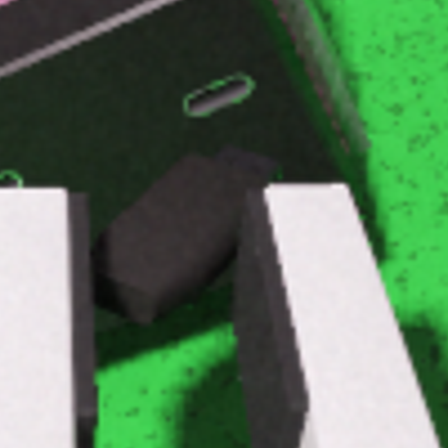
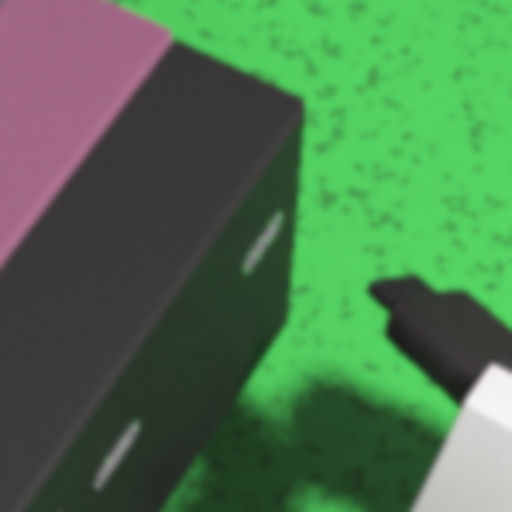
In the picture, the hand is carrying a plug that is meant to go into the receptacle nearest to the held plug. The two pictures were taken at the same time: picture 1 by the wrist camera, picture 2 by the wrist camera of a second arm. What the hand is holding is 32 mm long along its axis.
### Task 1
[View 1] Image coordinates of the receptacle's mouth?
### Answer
(218, 95)
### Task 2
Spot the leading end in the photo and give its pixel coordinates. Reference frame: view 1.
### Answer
(252, 160)
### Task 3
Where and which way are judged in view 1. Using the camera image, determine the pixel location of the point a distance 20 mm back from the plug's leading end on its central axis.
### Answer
(173, 241)
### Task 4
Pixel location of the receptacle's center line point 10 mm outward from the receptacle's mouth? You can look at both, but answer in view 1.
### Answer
(225, 139)
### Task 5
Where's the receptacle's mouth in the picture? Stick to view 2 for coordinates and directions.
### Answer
(262, 243)
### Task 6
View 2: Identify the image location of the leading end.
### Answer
(392, 283)
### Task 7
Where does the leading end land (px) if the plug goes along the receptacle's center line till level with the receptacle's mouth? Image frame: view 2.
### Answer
(274, 226)
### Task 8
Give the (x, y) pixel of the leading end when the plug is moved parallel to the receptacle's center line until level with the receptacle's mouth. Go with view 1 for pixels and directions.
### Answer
(237, 86)
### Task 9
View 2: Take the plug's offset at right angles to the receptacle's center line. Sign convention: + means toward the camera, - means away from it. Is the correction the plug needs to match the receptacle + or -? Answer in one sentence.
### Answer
The correction is +.
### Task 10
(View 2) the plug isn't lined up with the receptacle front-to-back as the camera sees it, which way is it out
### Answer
back, away from the camera
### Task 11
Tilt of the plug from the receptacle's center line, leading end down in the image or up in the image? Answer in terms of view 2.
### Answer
Up
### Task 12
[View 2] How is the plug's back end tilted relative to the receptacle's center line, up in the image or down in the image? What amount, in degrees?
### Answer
12° down
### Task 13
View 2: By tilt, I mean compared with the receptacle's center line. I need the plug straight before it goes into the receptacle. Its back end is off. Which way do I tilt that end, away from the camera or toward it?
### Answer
Away from the camera.
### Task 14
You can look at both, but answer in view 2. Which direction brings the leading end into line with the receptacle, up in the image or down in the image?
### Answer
Down
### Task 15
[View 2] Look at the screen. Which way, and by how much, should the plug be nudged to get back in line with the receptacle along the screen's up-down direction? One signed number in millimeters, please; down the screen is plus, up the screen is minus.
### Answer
+2 mm
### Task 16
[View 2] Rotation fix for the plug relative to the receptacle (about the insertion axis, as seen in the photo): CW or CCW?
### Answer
CCW
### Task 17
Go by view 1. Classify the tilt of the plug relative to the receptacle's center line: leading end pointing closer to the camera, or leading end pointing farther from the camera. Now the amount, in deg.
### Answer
13° farther
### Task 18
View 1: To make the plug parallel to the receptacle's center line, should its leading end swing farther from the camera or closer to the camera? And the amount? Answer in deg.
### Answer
13° closer
